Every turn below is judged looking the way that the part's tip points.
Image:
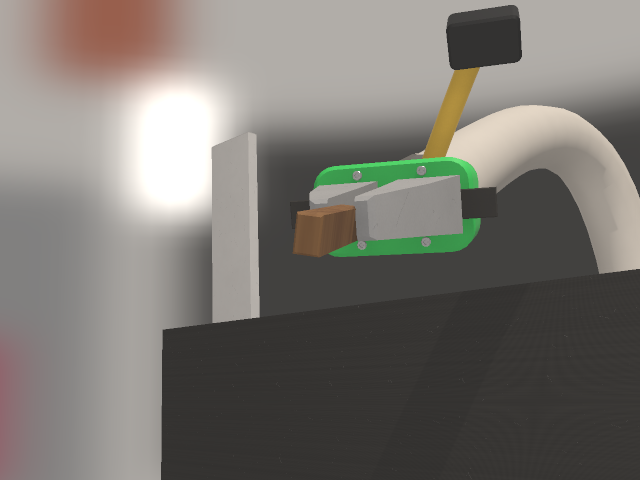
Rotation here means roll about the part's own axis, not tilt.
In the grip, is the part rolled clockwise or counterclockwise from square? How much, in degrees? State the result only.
counterclockwise, 11°
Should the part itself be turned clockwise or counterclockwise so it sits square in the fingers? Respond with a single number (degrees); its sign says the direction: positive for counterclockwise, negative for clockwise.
-11
